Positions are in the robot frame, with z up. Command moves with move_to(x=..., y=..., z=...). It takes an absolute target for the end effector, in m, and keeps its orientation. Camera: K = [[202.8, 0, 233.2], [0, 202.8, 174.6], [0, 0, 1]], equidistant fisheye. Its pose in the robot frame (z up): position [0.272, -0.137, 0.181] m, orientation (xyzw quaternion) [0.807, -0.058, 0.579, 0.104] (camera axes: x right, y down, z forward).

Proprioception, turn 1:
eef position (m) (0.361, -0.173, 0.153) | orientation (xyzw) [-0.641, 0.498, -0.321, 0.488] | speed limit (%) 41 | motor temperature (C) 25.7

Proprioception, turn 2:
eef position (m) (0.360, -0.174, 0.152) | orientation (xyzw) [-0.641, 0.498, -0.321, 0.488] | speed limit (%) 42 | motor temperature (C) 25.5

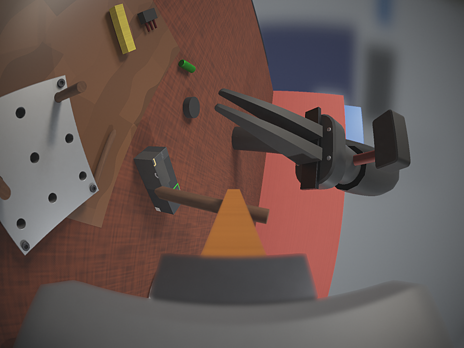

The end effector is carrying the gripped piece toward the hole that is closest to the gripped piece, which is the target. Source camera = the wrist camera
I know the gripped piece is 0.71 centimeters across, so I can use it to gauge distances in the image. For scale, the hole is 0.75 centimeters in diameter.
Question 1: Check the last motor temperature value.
25.5 C
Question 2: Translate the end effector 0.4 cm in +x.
move_to(x=0.364, y=-0.174, z=0.152)
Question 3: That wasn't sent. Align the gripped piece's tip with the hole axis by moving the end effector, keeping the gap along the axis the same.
move_to(x=0.359, y=-0.174, z=0.152)
